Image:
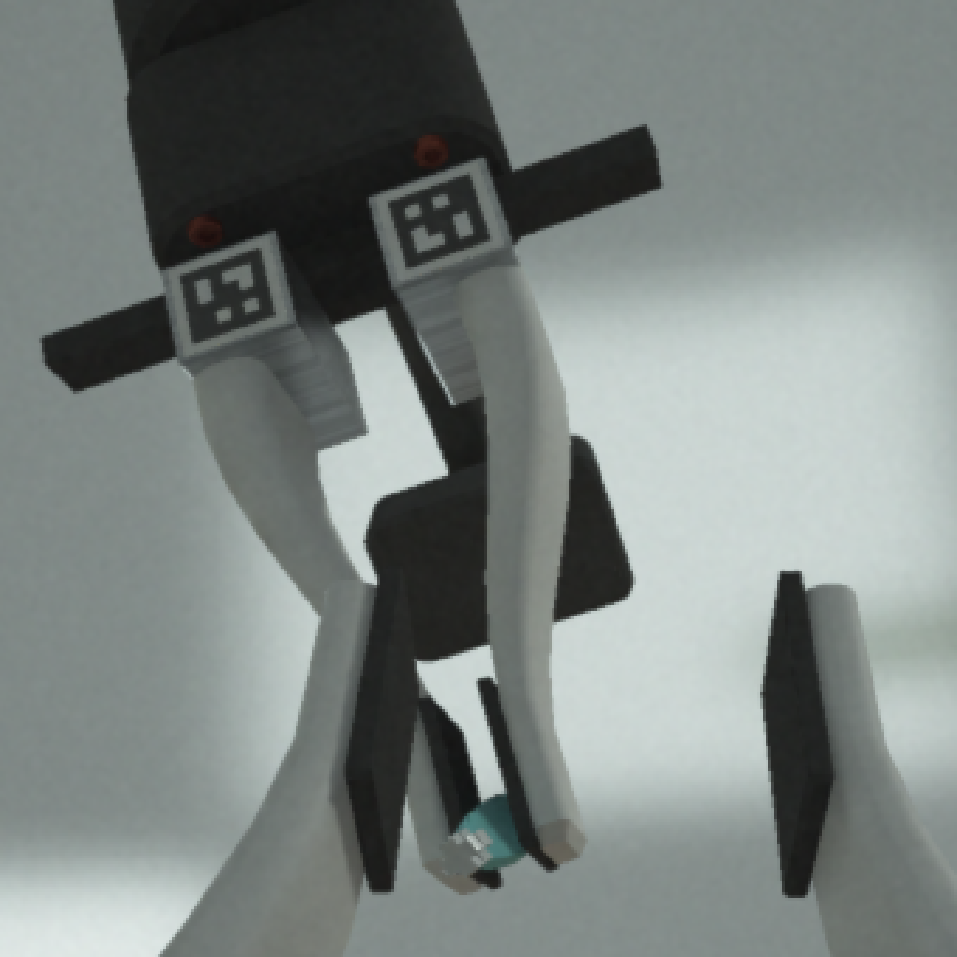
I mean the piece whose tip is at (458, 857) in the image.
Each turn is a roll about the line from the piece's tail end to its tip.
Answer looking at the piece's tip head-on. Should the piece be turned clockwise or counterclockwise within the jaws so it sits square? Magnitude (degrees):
25 degrees clockwise
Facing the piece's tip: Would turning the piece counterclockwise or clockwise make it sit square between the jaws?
Clockwise
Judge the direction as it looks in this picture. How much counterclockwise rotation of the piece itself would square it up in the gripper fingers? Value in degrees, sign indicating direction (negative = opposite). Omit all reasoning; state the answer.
-25
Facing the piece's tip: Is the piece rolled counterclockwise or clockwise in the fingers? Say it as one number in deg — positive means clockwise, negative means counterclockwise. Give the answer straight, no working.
-25
